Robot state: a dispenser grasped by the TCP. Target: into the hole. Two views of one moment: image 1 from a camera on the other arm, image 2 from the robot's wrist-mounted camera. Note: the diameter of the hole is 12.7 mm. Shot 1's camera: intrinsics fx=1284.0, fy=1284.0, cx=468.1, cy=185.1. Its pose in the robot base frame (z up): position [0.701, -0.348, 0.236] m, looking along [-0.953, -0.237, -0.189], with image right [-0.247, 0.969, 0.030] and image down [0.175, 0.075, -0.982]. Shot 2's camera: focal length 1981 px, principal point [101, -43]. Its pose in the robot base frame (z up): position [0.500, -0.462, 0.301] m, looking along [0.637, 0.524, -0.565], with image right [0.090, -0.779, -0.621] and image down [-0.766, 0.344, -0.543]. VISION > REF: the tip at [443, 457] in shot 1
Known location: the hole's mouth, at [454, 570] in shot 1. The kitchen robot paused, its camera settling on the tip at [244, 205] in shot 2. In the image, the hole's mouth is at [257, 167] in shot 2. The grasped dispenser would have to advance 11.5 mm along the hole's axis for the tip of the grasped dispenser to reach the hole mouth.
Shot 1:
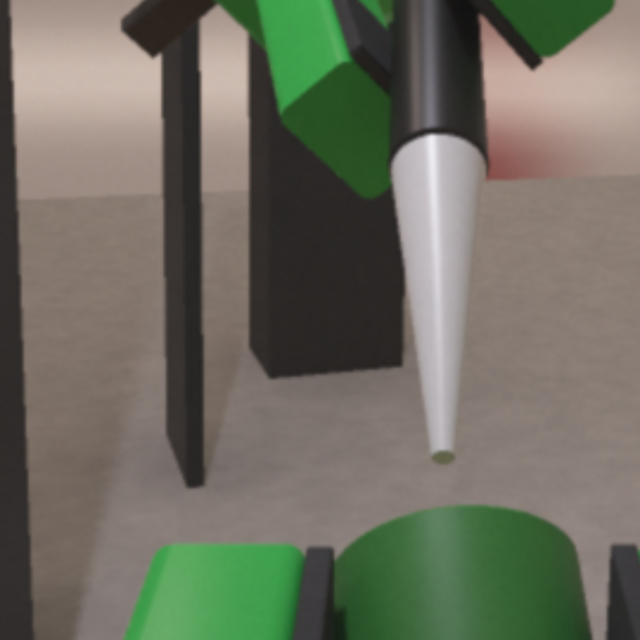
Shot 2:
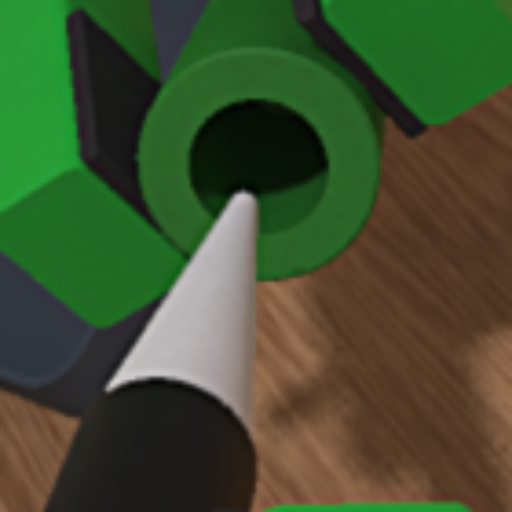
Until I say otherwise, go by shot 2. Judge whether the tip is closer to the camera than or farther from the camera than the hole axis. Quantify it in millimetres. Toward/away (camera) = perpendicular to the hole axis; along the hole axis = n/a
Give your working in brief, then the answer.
Shot 2: tip at [244, 205], hole at [257, 167]
Shot 1: tip at [443, 457], hole at [454, 570]
Let g be the gap along the axis, d the offset away from shot 2's camera, and s the offset to the right in shot 2
s ≈ -0.2 mm
In shot 2 it looks 3.4 mm out along the axis: 0.3 g + 0.95 d = 3.4
In shot 1 it looks 10.2 mm out along the axis: 0.88 g - 0.32 d - 0.35 s = 10.2
Solving: g = 11.5 mm, d = -0.1 mm
Answer: Closer, 0.1 mm

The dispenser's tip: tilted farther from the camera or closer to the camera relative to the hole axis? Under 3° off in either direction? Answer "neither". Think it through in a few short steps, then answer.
If it were straight, the dispenser would be seen about 19° from end-on
It's seen about 24° from end-on
Its tail end leans 24 - 19 = 5° farther from the camera, so its tip points closer to the camera
Answer: Closer
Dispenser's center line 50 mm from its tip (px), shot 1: [438, 125]
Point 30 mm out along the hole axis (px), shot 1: [428, 307]
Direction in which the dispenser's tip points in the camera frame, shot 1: [0.03, 0.66, -0.75]
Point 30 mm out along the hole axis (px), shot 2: [222, 282]
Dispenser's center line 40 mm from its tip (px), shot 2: [170, 444]
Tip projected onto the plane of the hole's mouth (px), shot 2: [256, 165]
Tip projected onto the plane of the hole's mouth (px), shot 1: [454, 569]

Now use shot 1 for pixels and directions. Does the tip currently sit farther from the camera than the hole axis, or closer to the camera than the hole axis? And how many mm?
Closer, 0.2 mm

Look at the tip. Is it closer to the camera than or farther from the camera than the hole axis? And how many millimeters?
Closer, 0.2 mm
